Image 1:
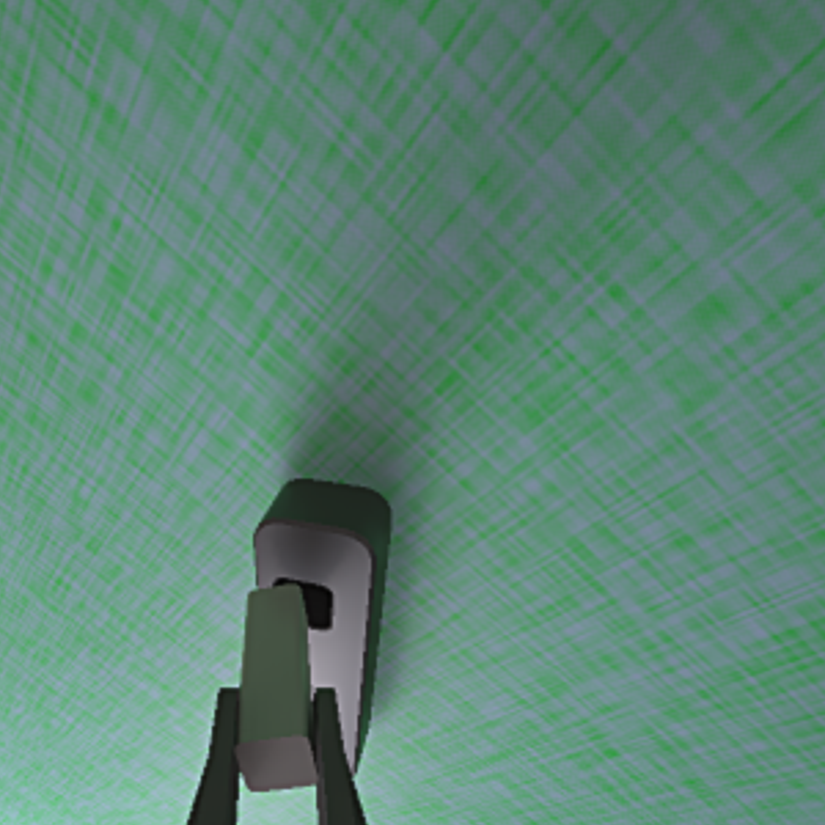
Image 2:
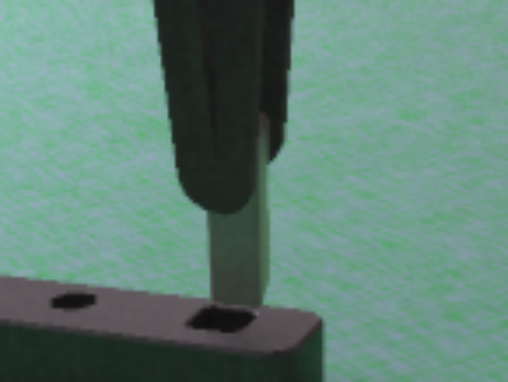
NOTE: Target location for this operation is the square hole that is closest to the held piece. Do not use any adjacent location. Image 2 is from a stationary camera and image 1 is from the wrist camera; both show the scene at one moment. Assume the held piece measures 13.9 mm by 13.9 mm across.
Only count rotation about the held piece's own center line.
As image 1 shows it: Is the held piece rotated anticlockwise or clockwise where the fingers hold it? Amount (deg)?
anticlockwise, 10°
